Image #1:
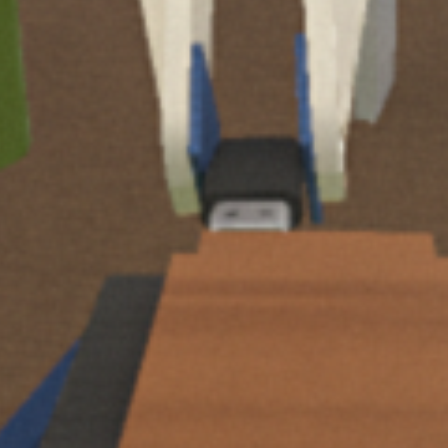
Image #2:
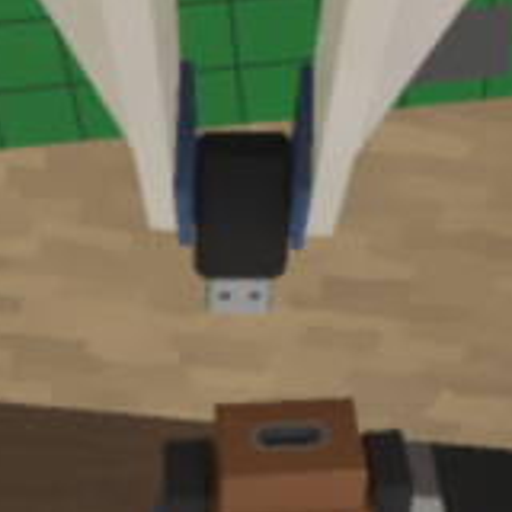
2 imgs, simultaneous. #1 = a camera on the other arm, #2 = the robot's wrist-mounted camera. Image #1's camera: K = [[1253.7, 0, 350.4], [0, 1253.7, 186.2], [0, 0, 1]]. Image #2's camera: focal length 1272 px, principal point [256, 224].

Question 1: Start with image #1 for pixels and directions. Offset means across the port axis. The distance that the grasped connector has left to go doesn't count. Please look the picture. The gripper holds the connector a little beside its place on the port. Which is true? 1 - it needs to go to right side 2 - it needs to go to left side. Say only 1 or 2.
1
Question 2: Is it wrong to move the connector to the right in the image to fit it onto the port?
No
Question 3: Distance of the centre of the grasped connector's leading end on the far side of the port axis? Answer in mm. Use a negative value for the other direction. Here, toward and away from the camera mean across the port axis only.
+4
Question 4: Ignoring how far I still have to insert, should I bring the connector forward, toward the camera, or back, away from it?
I should bring it forward.
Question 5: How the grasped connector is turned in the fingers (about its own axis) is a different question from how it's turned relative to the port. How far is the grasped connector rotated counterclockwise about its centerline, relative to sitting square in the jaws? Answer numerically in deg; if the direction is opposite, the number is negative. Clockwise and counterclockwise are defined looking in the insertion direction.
+4
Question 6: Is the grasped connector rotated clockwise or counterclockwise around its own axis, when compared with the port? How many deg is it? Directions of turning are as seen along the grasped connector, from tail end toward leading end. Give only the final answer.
Clockwise, 2°
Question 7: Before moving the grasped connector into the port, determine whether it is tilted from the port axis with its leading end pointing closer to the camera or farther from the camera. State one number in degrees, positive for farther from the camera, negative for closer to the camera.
0
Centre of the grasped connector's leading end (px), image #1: [247, 236]
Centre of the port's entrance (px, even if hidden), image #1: [316, 301]
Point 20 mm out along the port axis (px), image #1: [317, 215]
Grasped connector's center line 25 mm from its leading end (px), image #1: [259, 156]
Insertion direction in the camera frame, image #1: [0.02, 0.35, -0.94]
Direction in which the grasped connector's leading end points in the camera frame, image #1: [0.02, 0.35, -0.94]
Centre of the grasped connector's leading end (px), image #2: [238, 307]
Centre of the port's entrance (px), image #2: [289, 436]
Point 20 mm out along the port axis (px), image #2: [297, 330]
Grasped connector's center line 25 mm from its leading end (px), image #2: [244, 147]
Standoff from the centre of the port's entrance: 21 mm
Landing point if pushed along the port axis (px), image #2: [234, 421]
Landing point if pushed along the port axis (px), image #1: [233, 332]
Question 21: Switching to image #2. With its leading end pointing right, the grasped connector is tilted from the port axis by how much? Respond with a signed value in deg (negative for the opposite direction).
0
